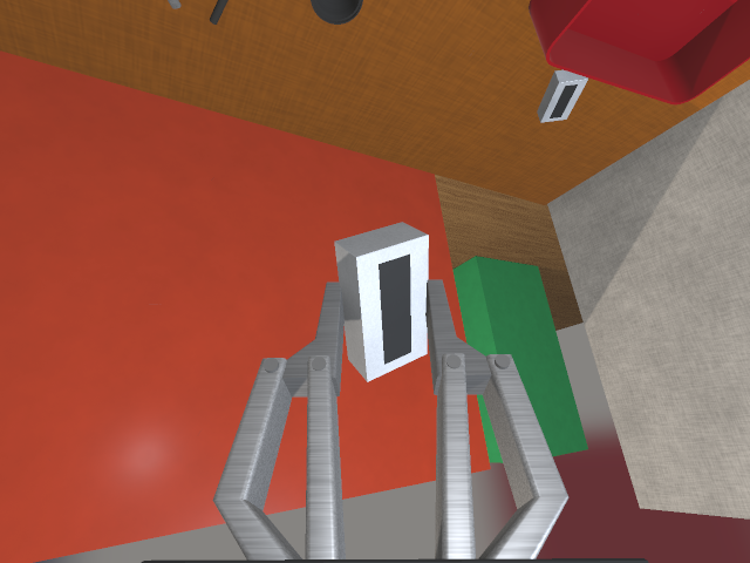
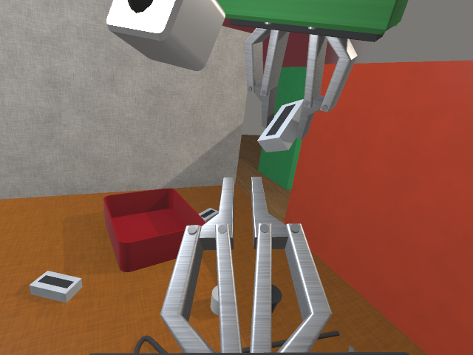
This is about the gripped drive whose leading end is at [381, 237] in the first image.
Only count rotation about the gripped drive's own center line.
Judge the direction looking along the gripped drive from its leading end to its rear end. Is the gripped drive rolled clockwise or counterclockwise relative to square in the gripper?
counterclockwise
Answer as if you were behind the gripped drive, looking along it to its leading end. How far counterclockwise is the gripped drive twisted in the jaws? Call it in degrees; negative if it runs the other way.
-32
